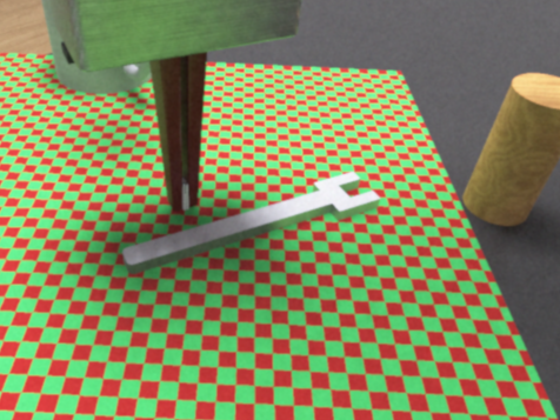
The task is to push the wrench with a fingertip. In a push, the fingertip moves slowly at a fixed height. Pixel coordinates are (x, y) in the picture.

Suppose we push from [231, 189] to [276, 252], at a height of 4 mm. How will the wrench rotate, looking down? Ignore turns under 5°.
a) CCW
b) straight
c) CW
a
